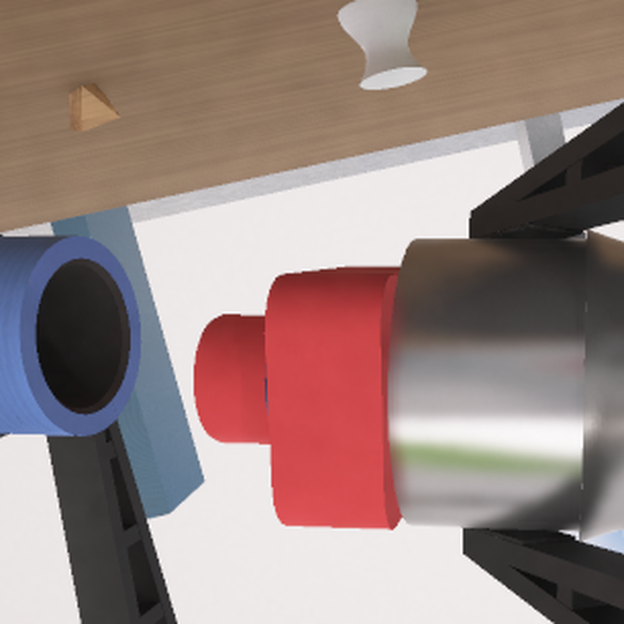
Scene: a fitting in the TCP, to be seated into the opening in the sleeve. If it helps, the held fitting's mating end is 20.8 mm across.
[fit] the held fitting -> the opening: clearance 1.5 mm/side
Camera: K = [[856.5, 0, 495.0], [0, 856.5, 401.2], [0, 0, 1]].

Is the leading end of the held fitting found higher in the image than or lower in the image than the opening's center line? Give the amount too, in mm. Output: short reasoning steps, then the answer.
Tip at (220, 378), opening at (87, 336)
Gap along the axis ≈ 23.3 mm
Pushed straight in, it lands at (86, 375)
Its miss has a component of 39.0 px toward the bottom of the picture
Scale that way ≈ 6.07 px/mm
Offset = 39.0 / 6.07 = 6.4 mm
Answer: Lower, 6.4 mm

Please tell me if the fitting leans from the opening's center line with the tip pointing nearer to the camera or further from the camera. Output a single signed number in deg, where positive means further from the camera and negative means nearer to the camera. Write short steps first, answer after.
If it were straight, the fitting would be seen about 65° from end-on
It's seen about 67° from end-on
Its back end leans 67 - 65 = 2° further from the camera, so its tip points nearer to the camera
Answer: -2
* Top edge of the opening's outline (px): (87, 265)
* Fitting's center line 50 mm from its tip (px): (530, 384)
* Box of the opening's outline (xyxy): [40, 264, 127, 408]
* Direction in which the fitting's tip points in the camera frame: [-1.00, -0.02, 0.09]
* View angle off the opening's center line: 57°
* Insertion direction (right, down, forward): [-0.99, -0.02, 0.13]
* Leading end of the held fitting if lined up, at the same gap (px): (221, 338)
